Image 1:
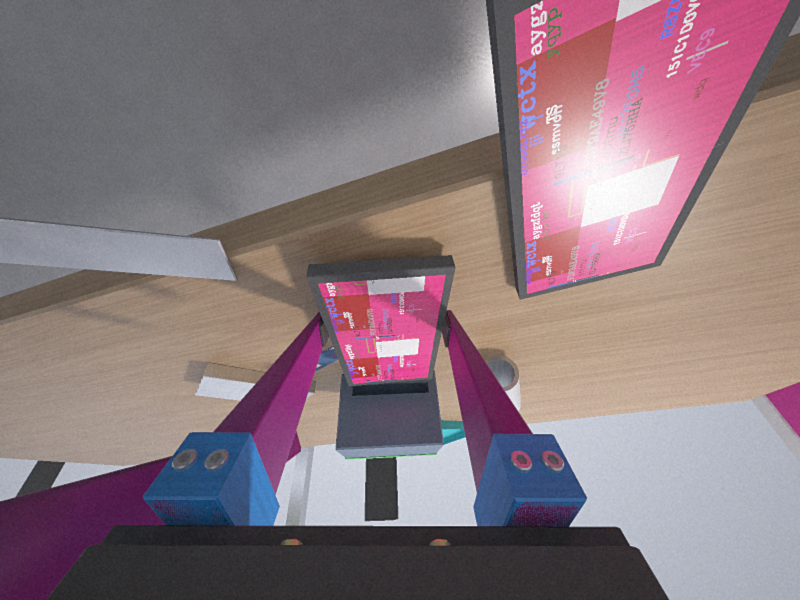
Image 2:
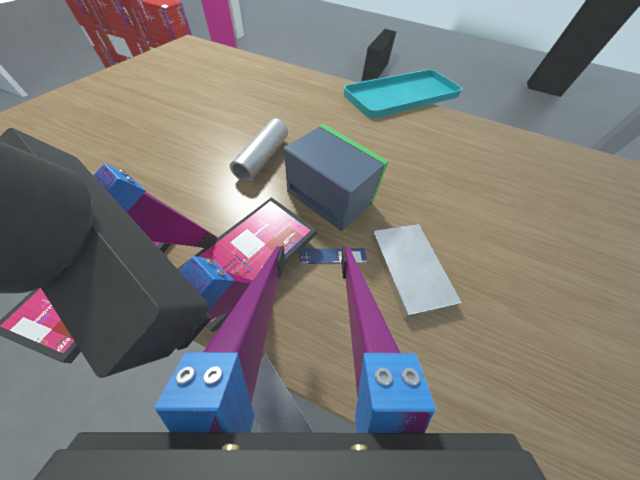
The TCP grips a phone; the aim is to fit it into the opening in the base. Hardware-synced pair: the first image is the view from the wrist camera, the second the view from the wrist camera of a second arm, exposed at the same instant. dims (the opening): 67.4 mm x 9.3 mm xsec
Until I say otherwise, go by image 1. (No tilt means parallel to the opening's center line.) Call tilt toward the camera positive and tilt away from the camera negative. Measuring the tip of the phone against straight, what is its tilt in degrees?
+3°

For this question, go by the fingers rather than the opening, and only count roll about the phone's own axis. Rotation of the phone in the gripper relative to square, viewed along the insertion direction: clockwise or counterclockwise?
Counterclockwise

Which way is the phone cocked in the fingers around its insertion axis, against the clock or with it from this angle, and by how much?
Against the clock, 5°

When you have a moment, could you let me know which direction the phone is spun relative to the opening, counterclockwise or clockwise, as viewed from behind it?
Counterclockwise

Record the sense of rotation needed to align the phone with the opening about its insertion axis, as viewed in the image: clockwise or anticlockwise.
clockwise

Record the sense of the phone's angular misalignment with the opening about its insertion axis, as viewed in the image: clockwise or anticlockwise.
anticlockwise
